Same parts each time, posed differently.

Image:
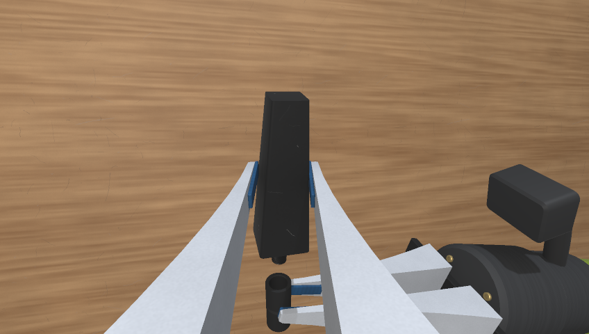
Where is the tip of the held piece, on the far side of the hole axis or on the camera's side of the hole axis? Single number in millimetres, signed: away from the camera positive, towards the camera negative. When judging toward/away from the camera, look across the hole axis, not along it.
4.5
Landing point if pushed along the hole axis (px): [279, 275]
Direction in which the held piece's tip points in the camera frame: [-0.06, 0.89, 0.45]

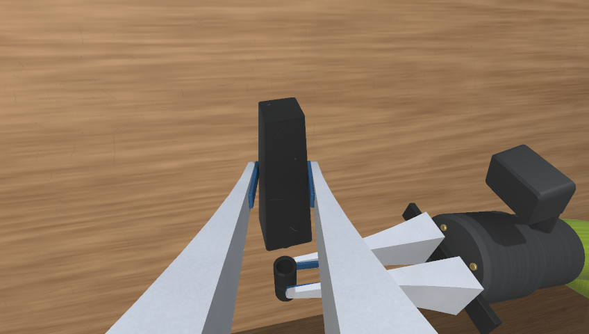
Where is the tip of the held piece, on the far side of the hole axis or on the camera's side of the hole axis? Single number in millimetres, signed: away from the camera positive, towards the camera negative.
4.7
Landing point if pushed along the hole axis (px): [285, 258]
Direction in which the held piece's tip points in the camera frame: [0.00, 0.74, 0.67]

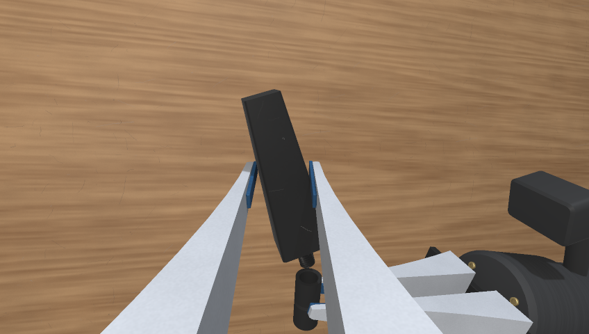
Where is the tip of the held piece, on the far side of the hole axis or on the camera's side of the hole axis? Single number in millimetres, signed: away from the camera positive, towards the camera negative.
-1.3
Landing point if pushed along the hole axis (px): [306, 278]
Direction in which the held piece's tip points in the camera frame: [0.24, 0.91, 0.34]

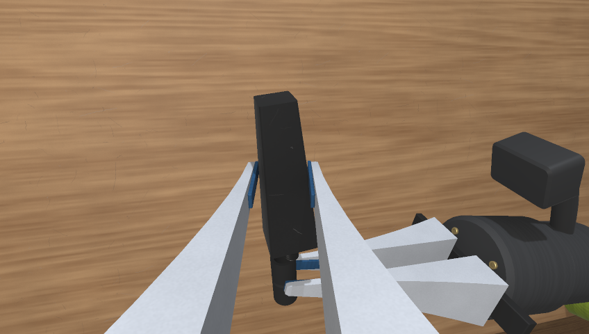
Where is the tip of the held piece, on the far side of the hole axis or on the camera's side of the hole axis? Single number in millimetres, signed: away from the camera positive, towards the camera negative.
-0.5
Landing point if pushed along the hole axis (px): [291, 256]
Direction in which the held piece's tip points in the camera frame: [0.07, 0.86, 0.50]
